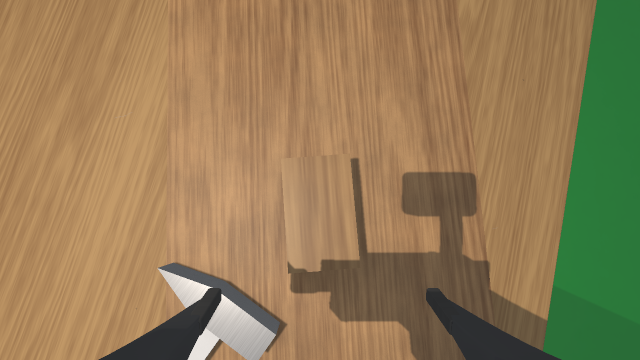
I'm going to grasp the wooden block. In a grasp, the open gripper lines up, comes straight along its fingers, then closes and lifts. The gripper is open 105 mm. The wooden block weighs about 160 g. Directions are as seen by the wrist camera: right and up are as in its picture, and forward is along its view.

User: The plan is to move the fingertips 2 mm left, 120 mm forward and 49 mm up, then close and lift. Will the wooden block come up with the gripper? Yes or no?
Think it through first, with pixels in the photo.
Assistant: Open fingertips: (262, 190) and (376, 191)
Their height above the table: 25 mm
Way in: clear.
The fingers overlap it by 21 mm from their tips.
Width at the pads: 59 mm
Once gripped, the pads press on it head-on.
Weight: about 160 g
Center of mass: (319, 212)
The pads can hold that.
Answer: Yes
